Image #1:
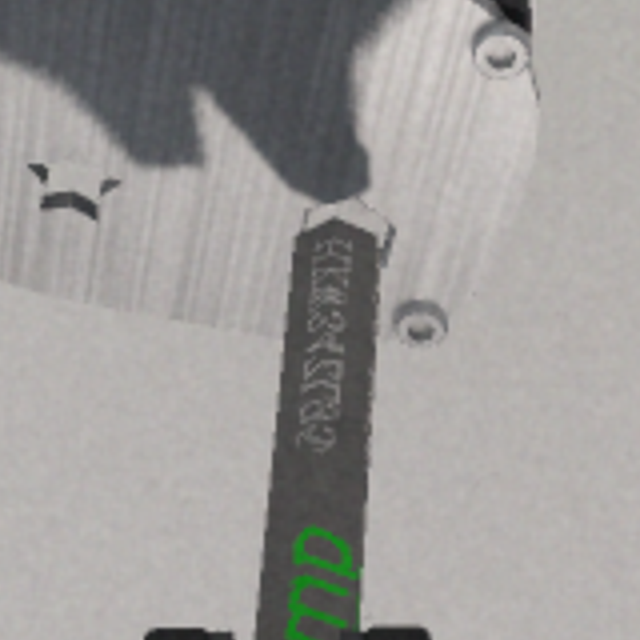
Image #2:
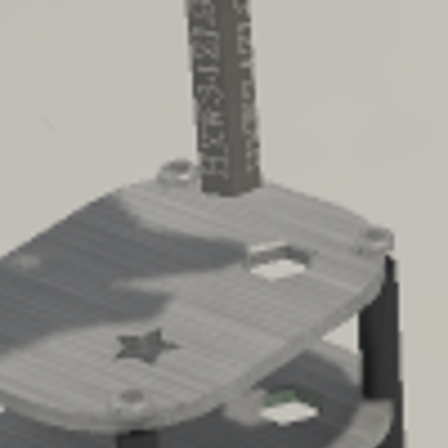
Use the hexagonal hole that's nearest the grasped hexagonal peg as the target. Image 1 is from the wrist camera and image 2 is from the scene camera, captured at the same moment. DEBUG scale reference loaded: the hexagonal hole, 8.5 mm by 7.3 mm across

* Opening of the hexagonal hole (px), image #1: (346, 238)
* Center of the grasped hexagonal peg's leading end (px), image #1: (338, 254)
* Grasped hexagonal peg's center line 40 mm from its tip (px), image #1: (309, 607)
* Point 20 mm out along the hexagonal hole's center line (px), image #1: (334, 392)
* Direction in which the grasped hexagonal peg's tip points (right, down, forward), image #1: [-0.01, -0.75, 0.67]
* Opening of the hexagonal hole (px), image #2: (278, 259)
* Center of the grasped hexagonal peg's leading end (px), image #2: (230, 181)
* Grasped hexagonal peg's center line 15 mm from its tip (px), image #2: (221, 61)
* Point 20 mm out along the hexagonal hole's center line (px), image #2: (267, 101)
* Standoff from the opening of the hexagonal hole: 9 mm
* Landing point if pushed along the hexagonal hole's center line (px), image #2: (236, 251)
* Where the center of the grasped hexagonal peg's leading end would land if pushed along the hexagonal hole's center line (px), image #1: (343, 187)

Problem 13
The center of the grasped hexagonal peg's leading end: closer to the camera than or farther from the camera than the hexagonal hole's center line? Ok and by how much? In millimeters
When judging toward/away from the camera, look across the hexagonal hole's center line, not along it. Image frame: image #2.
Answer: Farther, 3 mm

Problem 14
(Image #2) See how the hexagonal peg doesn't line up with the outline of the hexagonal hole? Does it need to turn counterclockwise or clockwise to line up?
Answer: clockwise

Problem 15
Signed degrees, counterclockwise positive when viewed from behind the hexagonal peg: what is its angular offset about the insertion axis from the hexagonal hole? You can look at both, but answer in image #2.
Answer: +15

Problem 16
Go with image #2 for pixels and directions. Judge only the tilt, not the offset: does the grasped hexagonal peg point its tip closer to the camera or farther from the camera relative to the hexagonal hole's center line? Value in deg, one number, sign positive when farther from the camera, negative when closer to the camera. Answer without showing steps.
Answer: 0
